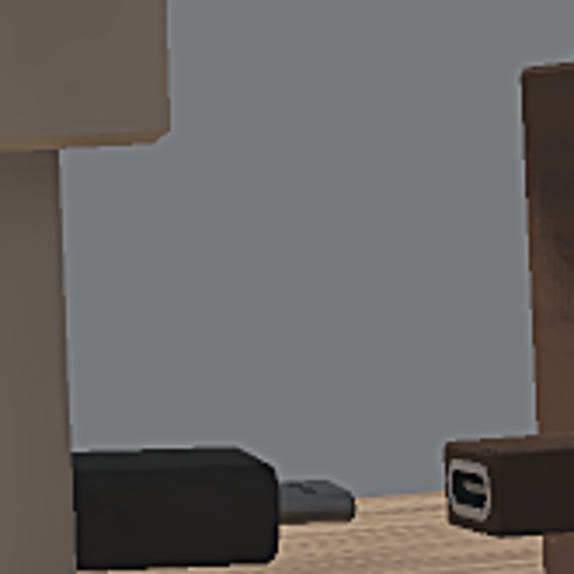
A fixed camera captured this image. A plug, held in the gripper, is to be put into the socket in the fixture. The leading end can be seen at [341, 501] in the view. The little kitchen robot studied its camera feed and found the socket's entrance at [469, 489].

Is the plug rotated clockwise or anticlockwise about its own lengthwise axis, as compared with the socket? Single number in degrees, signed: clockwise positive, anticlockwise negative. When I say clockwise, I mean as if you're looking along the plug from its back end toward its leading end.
4
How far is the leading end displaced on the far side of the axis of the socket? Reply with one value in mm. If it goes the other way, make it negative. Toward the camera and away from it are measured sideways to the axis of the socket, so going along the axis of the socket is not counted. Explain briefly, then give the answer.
Leading end at [341, 501], socket at [469, 489]
Gap along the axis ≈ 11.1 mm
Pushed straight in, it lands at [472, 490]
Its miss has a component of 3.6 px nearer to the camera
Scale that way ≈ 4.0 px/mm
Offset = 3.6 / 4.0 = 0.9 mm
Final answer: -0.9
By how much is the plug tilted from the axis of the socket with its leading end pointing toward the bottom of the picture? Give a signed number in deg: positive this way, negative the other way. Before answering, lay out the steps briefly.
Leading end at [341, 501]
20 mm back along its center line: [96, 510]
If it were straight, that would be at [96, 520]
The difference has a component of 10.0 px toward the top of the picture
At about 12.79 px/mm, that's 10.0 / 12.79 = 0.8 mm
Its back end leans asin(0.8 / 20) = 2° that way, so its leading end points toward the bottom of the picture
Final answer: 2
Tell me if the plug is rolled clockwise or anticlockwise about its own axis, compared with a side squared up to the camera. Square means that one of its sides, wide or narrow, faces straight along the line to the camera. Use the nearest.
clockwise
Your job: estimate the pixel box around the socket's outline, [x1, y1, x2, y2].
[452, 469, 486, 509]
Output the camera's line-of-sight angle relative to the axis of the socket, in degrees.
71°
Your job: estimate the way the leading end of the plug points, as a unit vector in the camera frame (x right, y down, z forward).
[0.97, -0.03, 0.25]
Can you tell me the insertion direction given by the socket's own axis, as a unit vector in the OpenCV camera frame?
[0.97, -0.07, 0.23]
